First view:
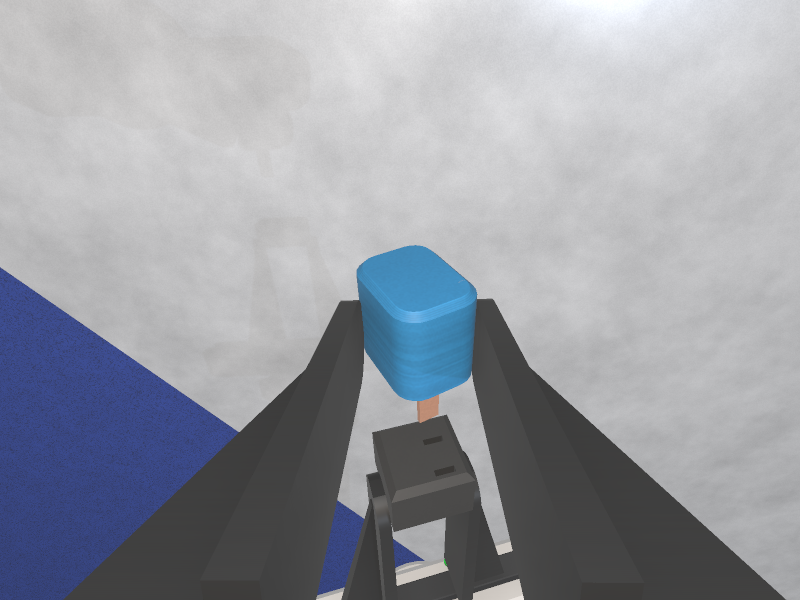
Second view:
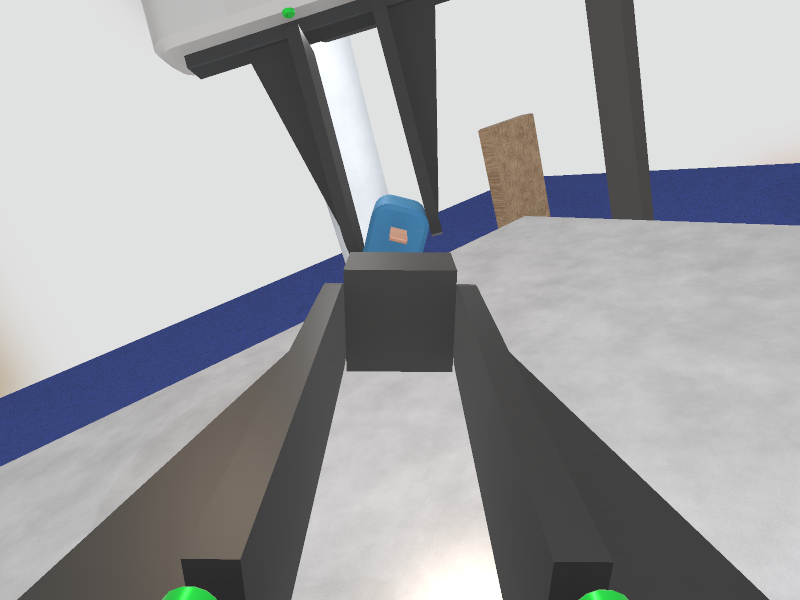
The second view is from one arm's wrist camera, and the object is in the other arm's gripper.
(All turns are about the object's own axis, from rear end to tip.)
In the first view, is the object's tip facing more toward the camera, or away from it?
Away

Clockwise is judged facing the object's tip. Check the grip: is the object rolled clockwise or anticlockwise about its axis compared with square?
Clockwise

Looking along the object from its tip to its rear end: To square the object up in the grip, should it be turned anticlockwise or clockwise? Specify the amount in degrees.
Anticlockwise, 29.5°

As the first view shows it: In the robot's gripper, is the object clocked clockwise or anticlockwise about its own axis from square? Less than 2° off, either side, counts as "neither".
Anticlockwise

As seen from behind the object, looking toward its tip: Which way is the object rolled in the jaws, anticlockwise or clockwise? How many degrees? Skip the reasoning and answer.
Anticlockwise, 29.5°
